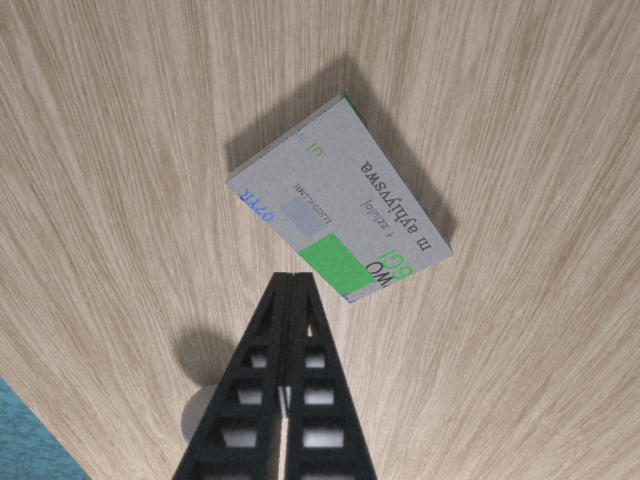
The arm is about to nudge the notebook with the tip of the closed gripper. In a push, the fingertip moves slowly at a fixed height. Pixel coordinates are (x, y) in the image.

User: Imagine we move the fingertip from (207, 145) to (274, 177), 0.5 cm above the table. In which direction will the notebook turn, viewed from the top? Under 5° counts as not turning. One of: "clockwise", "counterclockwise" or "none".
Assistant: none
